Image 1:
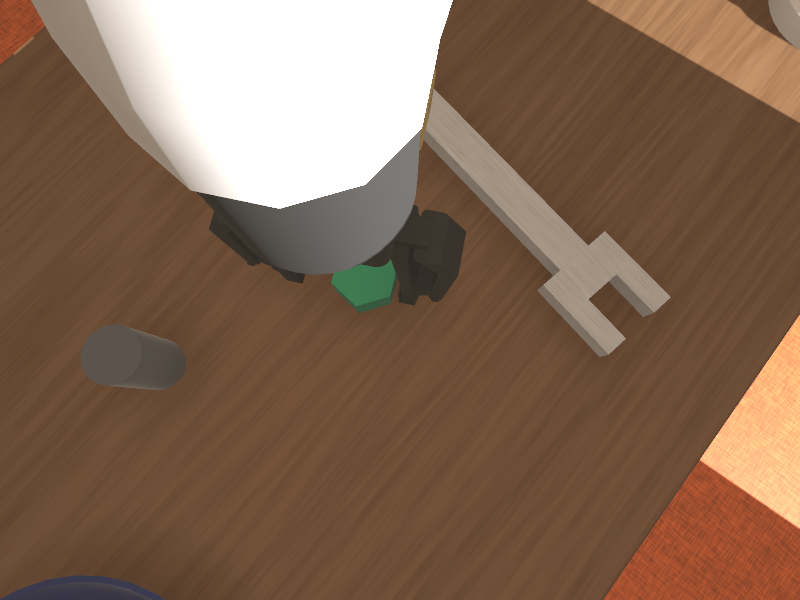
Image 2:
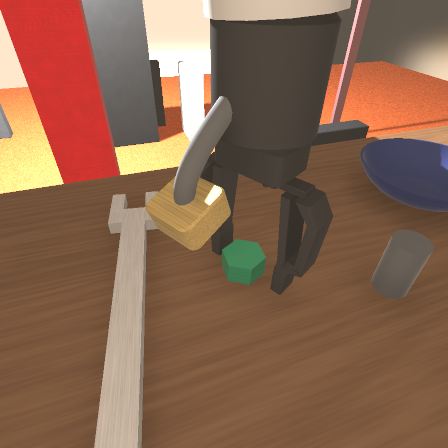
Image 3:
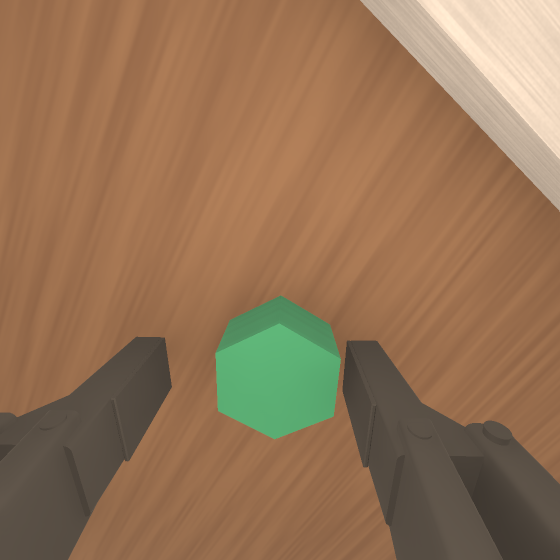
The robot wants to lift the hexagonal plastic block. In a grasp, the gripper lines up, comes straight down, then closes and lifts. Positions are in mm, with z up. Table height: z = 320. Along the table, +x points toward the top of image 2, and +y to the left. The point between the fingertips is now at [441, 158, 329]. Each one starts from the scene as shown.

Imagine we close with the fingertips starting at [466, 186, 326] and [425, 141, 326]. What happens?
It's held firmly, and lifts cleanly.

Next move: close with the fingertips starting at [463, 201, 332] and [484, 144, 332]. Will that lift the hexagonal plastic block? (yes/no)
no

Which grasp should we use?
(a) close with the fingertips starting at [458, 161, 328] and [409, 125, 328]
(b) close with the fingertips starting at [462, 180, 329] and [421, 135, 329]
(b)
